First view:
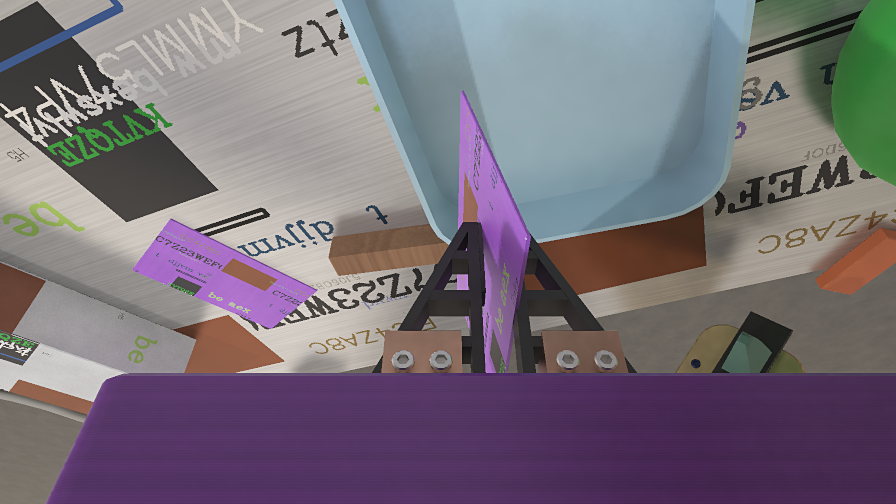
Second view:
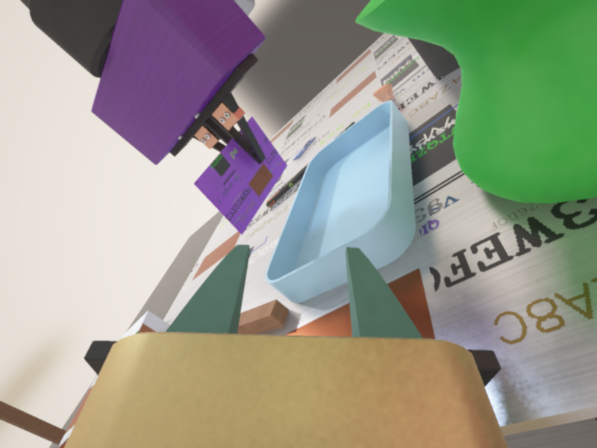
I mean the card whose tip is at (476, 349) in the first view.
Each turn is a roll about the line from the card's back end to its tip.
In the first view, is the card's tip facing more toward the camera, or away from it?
away

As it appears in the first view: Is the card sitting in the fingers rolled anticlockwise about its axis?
yes
